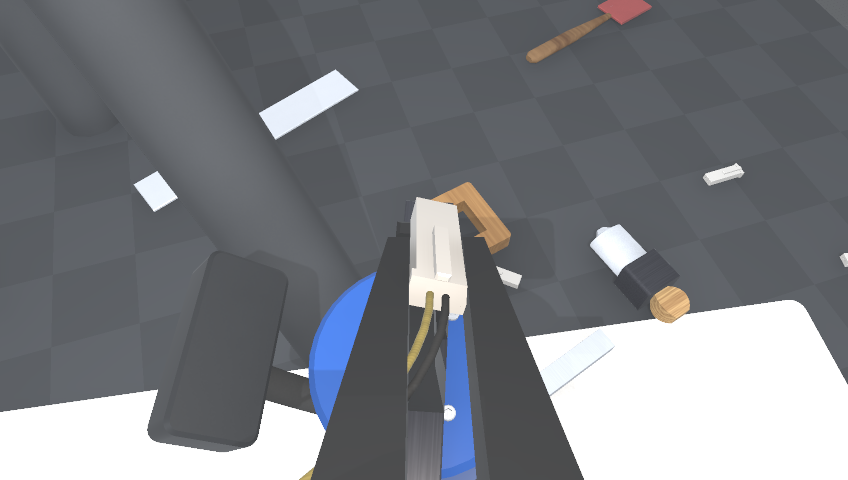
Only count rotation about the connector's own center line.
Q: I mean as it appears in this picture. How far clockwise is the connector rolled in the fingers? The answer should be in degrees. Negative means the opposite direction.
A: 14
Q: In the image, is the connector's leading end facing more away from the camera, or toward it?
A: away
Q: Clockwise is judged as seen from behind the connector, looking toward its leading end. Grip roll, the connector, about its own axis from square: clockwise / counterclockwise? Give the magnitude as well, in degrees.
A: clockwise, 14°
